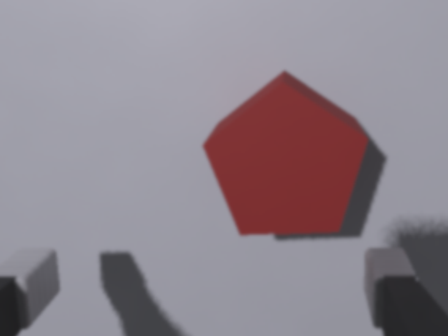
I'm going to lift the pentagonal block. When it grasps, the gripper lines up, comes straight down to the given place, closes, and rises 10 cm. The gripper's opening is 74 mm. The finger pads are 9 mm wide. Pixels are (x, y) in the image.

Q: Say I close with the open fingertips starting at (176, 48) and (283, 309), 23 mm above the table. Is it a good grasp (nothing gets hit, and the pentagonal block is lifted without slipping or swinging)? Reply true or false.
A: true
